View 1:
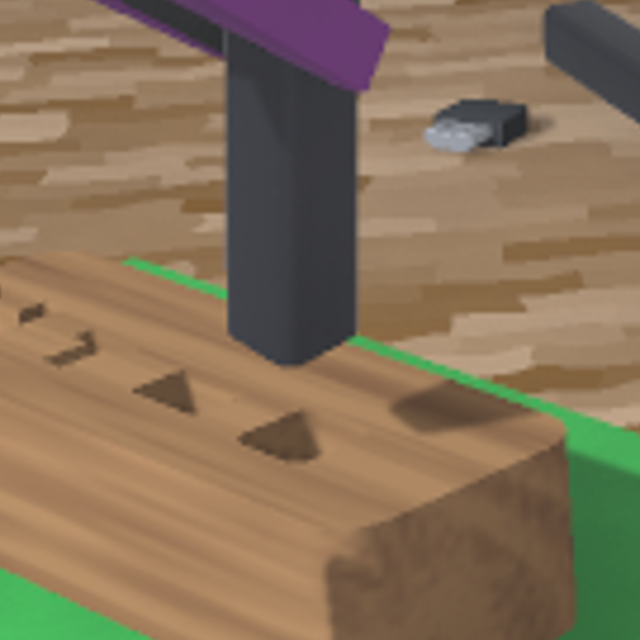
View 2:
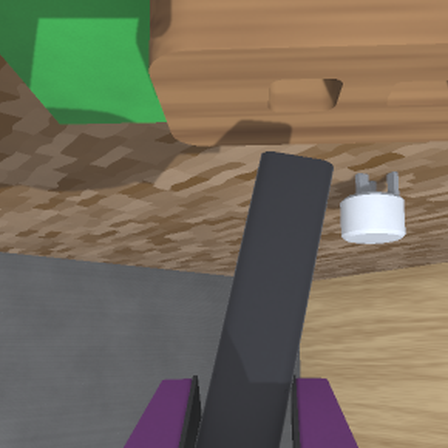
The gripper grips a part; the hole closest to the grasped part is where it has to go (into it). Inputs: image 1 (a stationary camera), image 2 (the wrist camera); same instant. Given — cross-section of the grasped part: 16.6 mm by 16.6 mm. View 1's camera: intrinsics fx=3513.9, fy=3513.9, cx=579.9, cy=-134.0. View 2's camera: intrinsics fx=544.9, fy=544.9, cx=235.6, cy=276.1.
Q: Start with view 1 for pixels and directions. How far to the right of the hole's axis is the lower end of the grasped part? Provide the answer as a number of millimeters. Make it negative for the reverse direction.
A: -0.4
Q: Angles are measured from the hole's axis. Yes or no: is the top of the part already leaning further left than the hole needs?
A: no
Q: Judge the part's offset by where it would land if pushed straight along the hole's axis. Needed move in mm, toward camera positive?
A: -3.6 mm
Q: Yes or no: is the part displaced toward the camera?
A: Yes
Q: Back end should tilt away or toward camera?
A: away
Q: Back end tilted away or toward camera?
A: toward
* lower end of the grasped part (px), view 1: [292, 330]
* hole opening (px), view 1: [303, 435]
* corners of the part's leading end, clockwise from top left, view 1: [218, 329], [294, 289], [365, 330], [289, 373]
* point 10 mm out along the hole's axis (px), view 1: [298, 378]
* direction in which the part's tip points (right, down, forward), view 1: [-0.04, 0.89, 0.45]
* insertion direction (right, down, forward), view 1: [0.06, 0.97, 0.24]
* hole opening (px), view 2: [303, 96]
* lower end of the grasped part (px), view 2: [296, 171]
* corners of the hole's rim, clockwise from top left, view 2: [269, 79], [345, 78], [334, 111], [267, 112]
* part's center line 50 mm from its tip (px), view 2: [251, 385]
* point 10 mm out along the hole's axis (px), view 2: [305, 135]
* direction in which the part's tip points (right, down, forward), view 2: [0.22, -0.95, 0.22]
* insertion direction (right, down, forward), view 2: [-0.01, -0.99, 0.14]
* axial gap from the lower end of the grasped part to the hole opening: 19.7 mm
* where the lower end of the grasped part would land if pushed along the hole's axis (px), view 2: [294, 91]
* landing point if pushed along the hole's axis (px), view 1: [301, 444]
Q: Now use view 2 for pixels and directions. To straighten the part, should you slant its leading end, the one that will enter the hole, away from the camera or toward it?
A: toward
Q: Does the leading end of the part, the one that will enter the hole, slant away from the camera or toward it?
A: away
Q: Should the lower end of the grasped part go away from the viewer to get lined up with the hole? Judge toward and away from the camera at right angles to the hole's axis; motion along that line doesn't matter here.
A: yes
